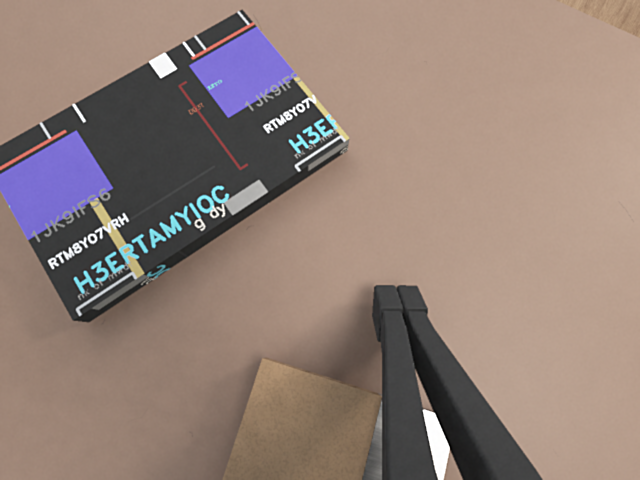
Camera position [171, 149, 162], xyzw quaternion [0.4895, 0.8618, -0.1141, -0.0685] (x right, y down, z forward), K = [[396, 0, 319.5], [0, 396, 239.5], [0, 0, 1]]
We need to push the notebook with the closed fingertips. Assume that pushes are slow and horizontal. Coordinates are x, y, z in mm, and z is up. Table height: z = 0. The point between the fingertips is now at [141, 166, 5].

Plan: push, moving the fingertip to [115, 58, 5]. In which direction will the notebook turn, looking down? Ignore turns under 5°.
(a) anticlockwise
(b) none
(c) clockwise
a

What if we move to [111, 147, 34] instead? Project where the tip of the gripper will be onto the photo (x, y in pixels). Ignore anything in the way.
[402, 190]

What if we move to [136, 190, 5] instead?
[454, 321]

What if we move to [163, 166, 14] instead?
[370, 351]

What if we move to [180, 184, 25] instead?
[398, 431]

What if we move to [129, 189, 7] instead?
[459, 305]
